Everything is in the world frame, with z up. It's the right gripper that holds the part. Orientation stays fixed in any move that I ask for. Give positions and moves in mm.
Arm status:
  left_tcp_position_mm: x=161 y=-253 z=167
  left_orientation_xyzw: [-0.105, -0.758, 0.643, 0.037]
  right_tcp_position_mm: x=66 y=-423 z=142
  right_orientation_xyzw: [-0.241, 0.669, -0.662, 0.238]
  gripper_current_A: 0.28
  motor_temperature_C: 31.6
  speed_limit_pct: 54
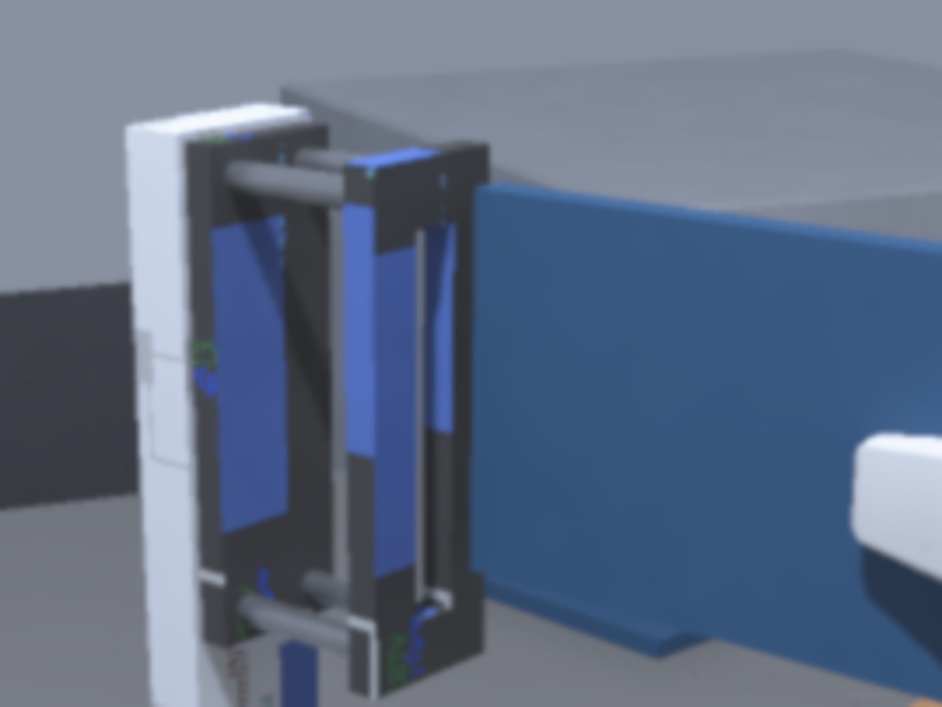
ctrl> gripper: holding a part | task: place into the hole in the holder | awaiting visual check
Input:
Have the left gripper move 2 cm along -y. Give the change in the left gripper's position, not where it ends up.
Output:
x=0 y=-20 z=0
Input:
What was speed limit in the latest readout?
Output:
54%
